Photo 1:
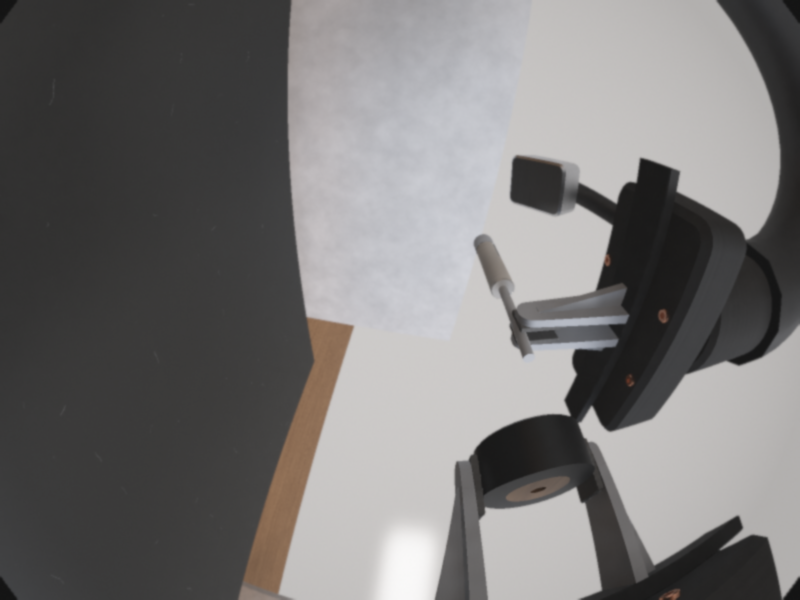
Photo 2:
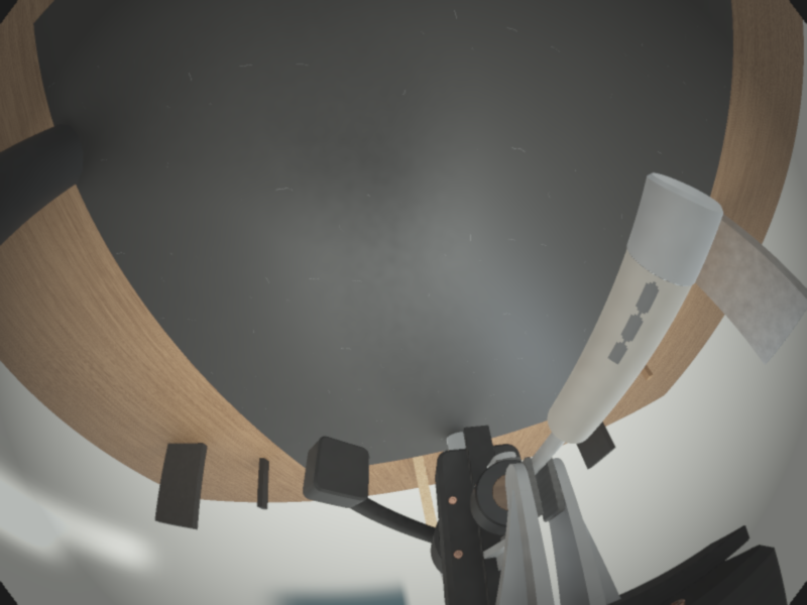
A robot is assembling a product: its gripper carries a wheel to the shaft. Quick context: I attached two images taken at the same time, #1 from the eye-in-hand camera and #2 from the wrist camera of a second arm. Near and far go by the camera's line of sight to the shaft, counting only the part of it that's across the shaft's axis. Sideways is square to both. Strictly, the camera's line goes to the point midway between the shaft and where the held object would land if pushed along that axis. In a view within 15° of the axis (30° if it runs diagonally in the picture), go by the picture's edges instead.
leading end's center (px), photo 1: [526, 443]
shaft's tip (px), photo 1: [529, 358]
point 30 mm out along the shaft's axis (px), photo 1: [552, 434]
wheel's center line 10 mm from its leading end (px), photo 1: [534, 472]
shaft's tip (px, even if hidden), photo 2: [516, 485]
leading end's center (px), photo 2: [513, 491]
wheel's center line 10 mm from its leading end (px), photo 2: [507, 499]
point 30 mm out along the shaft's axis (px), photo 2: [495, 506]
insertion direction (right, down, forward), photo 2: [-0.02, -0.79, -0.62]
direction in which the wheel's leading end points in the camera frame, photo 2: [-0.04, -0.82, -0.57]
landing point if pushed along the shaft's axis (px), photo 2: [535, 468]
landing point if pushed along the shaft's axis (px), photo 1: [510, 374]
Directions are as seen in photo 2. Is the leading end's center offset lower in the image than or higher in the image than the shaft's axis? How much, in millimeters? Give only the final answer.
5.1 mm higher
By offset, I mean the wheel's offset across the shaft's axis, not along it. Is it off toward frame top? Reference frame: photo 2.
Yes
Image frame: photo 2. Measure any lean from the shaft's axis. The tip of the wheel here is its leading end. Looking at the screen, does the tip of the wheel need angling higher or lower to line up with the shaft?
Lower
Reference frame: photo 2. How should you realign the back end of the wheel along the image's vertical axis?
Tilt it up
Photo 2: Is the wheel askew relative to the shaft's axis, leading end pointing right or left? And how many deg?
1° left
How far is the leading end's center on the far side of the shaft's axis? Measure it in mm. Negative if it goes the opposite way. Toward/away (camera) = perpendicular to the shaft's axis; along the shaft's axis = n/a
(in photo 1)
5.2
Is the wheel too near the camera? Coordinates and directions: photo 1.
No
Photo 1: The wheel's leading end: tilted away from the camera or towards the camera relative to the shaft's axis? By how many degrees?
2° towards
